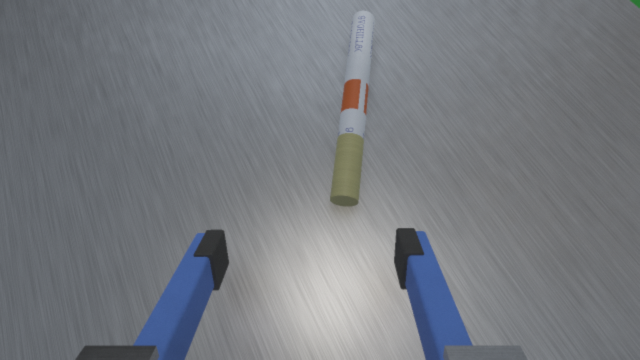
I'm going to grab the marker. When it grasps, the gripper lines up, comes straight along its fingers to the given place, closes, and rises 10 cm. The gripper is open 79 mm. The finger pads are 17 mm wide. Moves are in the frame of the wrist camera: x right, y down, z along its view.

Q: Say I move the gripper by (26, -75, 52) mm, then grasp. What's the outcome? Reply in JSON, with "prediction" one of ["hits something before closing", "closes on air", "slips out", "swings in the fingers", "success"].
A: {"prediction": "success"}
